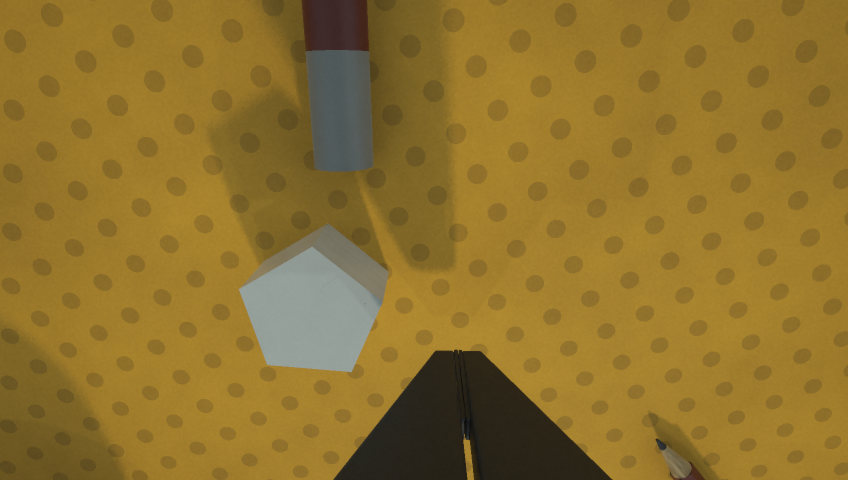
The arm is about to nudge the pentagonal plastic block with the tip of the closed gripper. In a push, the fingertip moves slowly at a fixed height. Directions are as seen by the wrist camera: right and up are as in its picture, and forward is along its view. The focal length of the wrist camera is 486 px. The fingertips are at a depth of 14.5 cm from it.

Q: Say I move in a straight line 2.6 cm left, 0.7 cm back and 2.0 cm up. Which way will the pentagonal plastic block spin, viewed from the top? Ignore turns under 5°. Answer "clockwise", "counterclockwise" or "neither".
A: counterclockwise

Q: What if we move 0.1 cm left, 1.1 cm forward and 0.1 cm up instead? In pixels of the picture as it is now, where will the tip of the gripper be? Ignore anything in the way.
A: [451, 347]

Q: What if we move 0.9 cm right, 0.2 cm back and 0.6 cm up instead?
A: [487, 340]

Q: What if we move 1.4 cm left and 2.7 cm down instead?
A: [411, 447]
